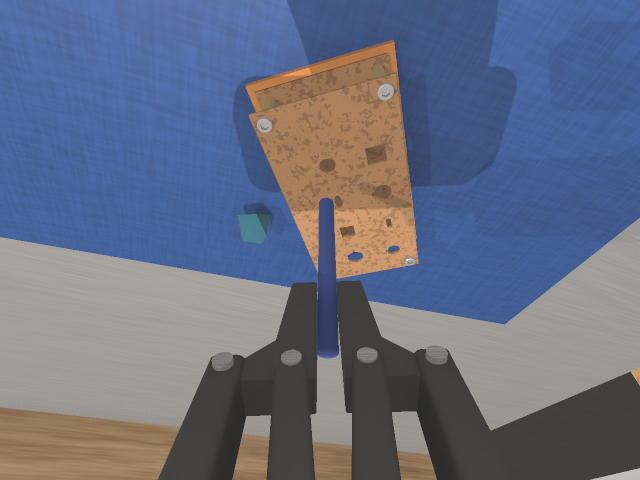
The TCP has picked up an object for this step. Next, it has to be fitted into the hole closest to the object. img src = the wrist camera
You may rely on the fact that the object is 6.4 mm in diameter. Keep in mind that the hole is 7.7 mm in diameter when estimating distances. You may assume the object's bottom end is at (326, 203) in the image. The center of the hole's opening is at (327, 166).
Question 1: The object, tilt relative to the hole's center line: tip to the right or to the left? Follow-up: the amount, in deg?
Right, 1°
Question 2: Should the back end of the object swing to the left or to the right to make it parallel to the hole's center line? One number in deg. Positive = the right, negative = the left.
1
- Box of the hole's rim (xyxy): [319, 159, 335, 173]
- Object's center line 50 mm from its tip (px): (327, 297)
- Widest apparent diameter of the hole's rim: 16 px
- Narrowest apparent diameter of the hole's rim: 13 px
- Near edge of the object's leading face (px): (325, 197)
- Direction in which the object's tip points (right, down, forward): [0.00, -0.71, 0.70]
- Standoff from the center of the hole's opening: 28.2 mm
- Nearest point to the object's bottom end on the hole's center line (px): (329, 203)
